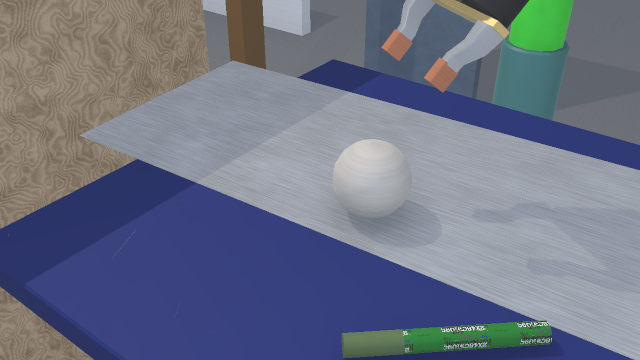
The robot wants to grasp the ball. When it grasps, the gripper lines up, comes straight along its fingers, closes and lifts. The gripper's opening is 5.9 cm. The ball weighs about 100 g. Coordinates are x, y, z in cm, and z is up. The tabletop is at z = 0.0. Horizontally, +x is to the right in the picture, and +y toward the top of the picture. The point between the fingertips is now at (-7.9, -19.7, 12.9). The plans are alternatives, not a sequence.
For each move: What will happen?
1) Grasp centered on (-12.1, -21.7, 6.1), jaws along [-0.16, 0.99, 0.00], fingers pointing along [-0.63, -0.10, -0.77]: It slips out of the fingers as they lift.
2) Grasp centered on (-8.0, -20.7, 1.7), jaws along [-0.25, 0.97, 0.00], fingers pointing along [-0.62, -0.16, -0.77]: A finger catches its edge, and pushes it aside.
